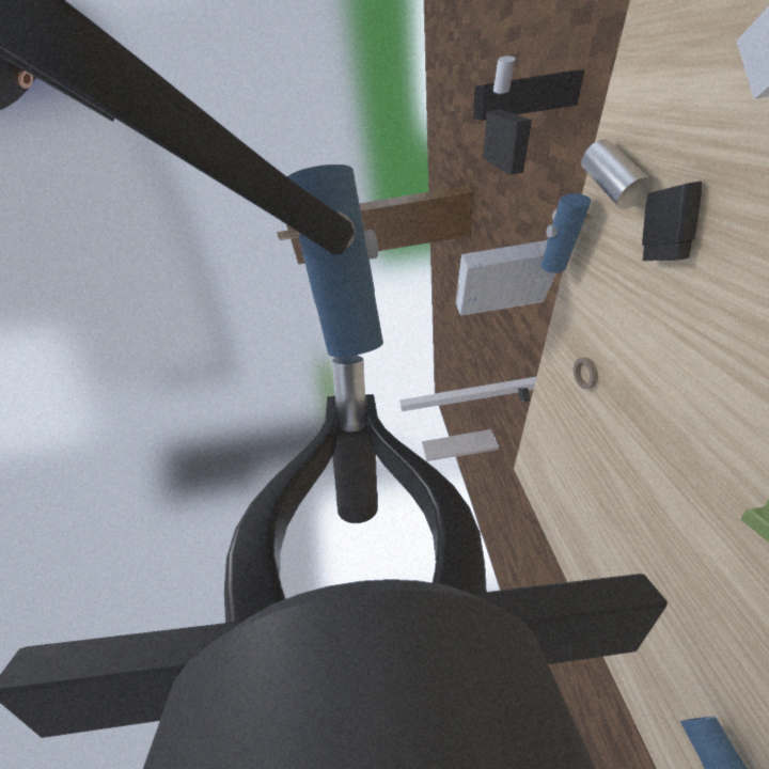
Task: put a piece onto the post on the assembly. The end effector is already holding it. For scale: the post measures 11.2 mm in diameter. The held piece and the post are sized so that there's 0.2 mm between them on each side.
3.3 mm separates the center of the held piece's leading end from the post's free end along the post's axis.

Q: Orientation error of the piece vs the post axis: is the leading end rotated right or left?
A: Right
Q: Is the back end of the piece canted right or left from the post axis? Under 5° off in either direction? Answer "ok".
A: Left
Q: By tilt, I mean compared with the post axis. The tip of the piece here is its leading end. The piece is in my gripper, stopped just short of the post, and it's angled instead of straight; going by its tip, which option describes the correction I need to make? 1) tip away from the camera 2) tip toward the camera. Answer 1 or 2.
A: 1
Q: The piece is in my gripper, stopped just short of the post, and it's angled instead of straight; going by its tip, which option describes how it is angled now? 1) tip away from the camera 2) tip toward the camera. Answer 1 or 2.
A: 2
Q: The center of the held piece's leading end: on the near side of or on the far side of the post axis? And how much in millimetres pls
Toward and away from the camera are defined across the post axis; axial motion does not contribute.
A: 2 mm to the far side
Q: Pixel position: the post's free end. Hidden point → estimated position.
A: [348, 359]
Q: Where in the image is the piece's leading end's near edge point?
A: [356, 355]
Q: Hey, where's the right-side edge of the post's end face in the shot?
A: [363, 358]
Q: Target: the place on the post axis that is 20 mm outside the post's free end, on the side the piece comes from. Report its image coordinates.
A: [344, 302]
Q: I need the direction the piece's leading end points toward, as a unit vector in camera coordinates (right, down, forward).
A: [0.17, 0.92, 0.34]
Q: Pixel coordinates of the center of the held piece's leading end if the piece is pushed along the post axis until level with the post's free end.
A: [356, 357]
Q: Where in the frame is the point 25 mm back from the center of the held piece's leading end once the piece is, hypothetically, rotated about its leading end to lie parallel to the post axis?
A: [351, 275]
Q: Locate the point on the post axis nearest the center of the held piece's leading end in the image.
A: [347, 350]
